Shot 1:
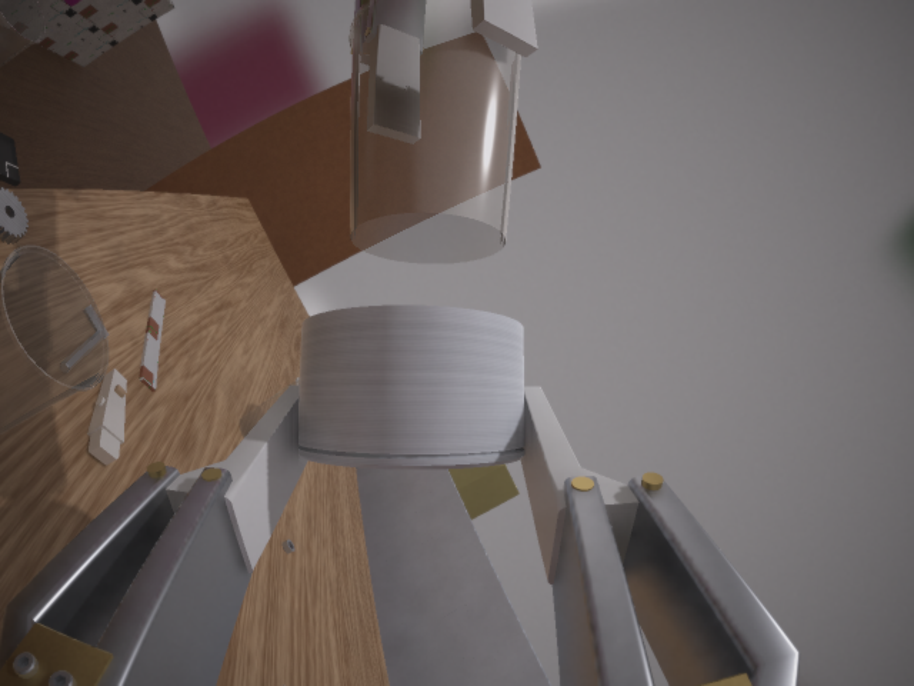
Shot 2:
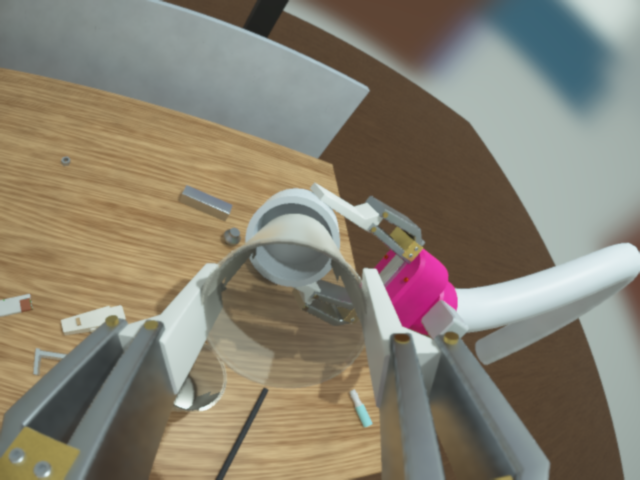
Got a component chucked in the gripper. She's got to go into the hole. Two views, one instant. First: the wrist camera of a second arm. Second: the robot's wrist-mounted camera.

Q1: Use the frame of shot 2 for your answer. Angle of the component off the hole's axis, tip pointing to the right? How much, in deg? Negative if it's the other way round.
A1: -2
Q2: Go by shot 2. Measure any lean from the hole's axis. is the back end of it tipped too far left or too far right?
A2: right
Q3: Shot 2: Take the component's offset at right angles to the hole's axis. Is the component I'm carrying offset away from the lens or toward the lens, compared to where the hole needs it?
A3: It's offset toward the lens.
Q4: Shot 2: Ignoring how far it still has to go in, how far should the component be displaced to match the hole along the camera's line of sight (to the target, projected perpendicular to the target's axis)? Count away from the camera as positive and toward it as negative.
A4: +4 mm
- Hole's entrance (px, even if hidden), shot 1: (412, 330)
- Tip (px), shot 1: (428, 242)
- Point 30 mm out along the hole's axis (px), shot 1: (414, 236)
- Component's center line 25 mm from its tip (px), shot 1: (430, 170)
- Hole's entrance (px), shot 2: (292, 243)
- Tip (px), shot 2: (294, 252)
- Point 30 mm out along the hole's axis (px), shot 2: (287, 257)
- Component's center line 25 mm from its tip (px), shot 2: (292, 267)
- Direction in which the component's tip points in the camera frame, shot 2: [-0.02, -0.29, 0.96]
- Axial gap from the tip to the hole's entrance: 28 mm
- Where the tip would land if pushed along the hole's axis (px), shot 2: (297, 239)
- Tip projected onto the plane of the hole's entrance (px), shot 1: (426, 329)
